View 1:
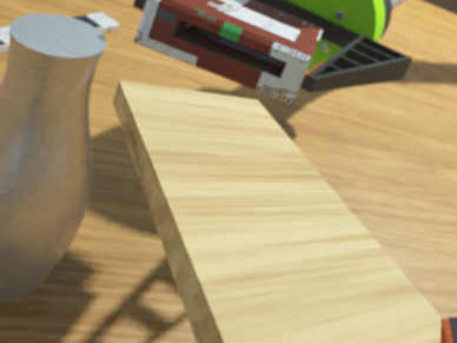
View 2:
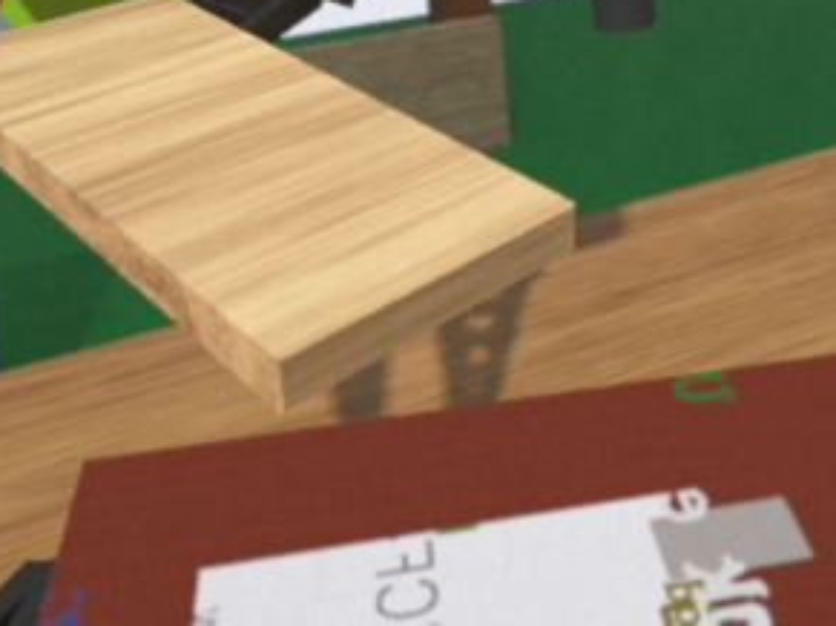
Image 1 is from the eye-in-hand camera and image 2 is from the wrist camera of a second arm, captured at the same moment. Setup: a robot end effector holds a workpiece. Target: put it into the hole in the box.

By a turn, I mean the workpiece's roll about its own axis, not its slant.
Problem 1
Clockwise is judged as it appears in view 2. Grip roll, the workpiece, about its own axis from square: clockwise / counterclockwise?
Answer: Counterclockwise
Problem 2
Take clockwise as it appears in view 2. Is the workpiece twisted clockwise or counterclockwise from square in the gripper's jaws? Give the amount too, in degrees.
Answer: Counterclockwise, 28°
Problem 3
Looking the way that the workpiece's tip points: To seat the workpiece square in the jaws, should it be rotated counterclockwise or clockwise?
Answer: Counterclockwise
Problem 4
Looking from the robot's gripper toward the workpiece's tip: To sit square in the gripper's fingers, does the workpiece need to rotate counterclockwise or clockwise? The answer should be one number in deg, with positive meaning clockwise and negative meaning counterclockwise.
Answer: -28
